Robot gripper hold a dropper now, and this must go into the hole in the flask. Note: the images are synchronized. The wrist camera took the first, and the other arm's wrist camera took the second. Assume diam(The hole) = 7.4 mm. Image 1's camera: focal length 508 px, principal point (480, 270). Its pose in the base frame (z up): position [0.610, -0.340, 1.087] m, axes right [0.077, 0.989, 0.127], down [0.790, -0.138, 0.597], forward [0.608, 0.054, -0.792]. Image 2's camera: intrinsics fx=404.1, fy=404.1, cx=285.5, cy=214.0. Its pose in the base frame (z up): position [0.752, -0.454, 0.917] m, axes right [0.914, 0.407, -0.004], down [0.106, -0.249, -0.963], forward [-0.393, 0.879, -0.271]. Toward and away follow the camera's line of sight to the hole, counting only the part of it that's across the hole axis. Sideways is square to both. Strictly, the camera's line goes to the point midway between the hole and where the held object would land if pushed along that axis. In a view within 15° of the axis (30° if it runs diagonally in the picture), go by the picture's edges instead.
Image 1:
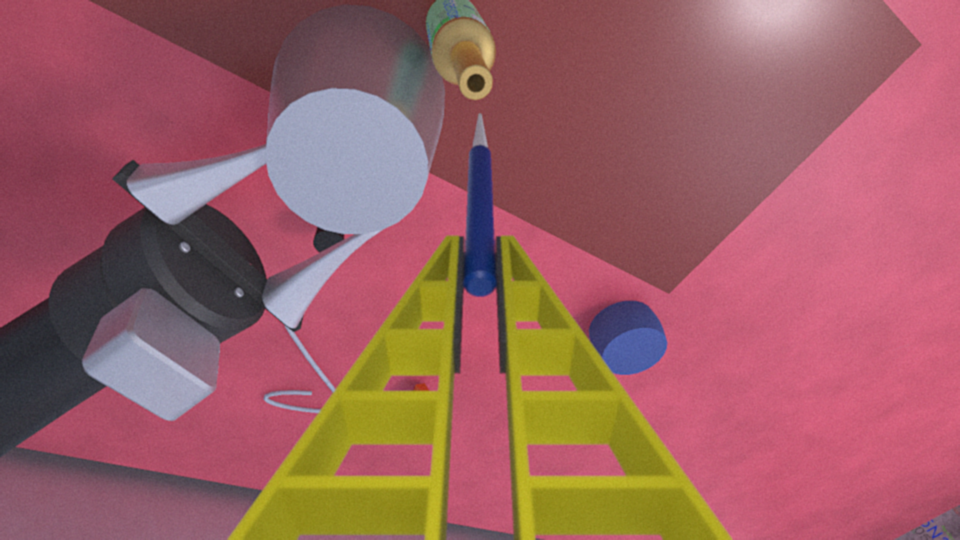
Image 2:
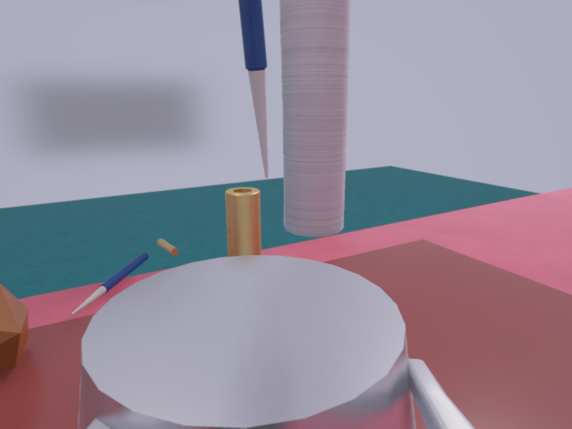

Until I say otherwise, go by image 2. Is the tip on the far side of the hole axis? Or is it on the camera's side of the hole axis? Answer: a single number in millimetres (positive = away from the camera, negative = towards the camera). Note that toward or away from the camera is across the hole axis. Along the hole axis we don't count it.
-5

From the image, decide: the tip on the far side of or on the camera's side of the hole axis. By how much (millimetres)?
camera's side, 5 mm

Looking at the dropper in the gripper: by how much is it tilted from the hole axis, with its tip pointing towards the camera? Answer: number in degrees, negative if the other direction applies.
-6

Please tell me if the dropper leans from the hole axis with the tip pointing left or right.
right

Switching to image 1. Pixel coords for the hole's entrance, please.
(476, 83)

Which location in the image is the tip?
(479, 114)

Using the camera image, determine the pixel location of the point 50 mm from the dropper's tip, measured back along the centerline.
(479, 169)

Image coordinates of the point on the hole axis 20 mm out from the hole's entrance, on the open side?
(482, 100)

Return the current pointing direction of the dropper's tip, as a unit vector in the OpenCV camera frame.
[0.00, -0.59, 0.80]

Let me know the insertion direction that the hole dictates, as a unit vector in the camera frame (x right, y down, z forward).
[-0.13, -0.60, 0.79]

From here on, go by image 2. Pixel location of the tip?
(266, 177)

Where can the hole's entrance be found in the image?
(242, 190)

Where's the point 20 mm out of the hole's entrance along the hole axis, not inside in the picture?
(240, 138)

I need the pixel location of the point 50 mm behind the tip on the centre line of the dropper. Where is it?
(253, 32)

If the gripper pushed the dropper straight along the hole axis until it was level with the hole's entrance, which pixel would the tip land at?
(267, 192)

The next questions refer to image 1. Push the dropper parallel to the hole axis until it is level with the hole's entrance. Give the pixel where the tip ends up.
(478, 109)

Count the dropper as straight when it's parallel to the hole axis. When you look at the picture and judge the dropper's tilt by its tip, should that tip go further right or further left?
The tip should go further left.
